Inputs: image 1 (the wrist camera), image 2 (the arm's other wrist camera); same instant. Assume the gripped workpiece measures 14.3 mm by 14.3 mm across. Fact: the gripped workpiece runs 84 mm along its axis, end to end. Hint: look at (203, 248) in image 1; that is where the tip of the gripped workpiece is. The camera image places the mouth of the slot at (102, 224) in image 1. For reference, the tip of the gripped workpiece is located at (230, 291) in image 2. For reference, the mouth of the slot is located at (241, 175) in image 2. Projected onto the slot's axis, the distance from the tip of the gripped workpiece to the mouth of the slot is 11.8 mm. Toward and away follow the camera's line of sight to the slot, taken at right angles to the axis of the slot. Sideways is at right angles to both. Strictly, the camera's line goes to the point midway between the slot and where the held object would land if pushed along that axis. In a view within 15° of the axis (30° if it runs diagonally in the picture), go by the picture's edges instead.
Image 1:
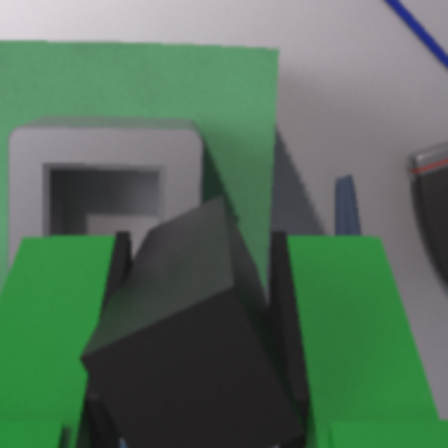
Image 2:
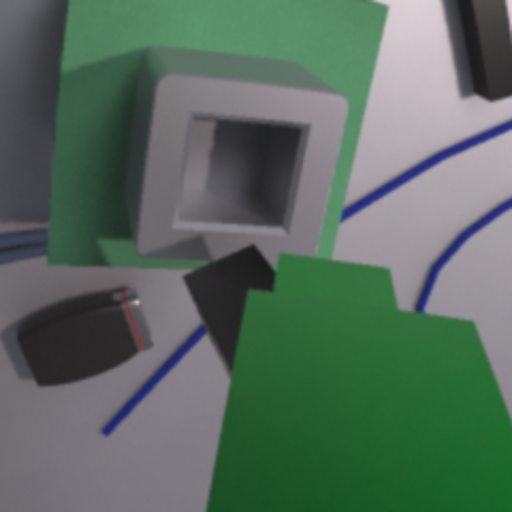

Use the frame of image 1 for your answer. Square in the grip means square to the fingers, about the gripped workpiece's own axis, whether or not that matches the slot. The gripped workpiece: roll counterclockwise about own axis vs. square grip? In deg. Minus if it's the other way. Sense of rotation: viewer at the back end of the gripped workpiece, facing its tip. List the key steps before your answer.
Across its tip, its midline runs from (166, 265) to (239, 231)
Square in the fingers, that would run from (162, 248) to (243, 248)
So it's rolled about 26° counterclockwise
Answer: +26
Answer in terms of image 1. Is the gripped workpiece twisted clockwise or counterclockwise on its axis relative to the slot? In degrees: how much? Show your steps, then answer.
Across its tip, its midline runs from (166, 265) to (239, 231)
Matched to the slot, that would run from (162, 246) to (243, 250)
So it's rolled about 28° counterclockwise
Answer: Counterclockwise, 28°
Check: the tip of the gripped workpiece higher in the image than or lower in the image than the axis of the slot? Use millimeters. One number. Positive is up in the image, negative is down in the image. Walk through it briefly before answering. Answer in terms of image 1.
Tip at (203, 248), slot at (102, 224)
Gap along the axis ≈ 11.8 mm
Pushed straight in, it lands at (201, 235)
Its miss has a component of 11.5 px down in the image
Scale that way ≈ 5.18 px/mm
Offset = 11.5 / 5.18 = 2.2 mm
Answer: -2.2
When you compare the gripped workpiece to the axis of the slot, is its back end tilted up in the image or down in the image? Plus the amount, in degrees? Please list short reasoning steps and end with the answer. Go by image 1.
Tip at (203, 248)
50 mm back along its center line: (198, 310)
If it were straight, that would be at (212, 335)
The difference has a component of 24.9 px up in the image
At about 7.88 px/mm, that's 24.9 / 7.88 = 3.2 mm
Its back end leans asin(3.2 / 50) = 4° that way, so its tip points down in the image
Answer: Up, 4°
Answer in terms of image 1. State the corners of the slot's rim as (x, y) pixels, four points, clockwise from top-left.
(48, 168), (159, 171), (156, 280), (48, 276)
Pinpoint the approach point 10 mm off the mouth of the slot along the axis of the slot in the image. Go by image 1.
(97, 235)
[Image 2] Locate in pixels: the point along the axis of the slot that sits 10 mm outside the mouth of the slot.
(252, 193)
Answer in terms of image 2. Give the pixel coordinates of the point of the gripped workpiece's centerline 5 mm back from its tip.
(237, 302)
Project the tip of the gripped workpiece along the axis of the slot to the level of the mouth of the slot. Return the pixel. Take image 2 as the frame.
(219, 264)
